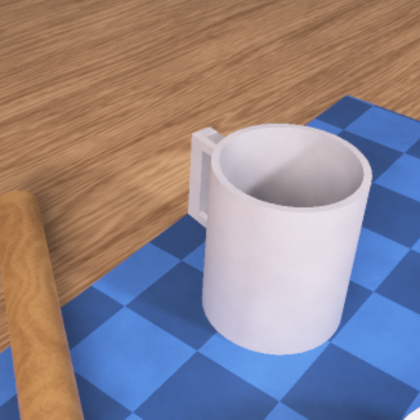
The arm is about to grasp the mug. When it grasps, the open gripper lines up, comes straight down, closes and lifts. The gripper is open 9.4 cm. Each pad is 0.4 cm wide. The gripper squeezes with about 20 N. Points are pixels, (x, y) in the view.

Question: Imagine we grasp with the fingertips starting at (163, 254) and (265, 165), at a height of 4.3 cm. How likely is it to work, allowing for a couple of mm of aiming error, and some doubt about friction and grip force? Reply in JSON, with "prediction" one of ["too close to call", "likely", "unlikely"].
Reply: {"prediction": "likely"}
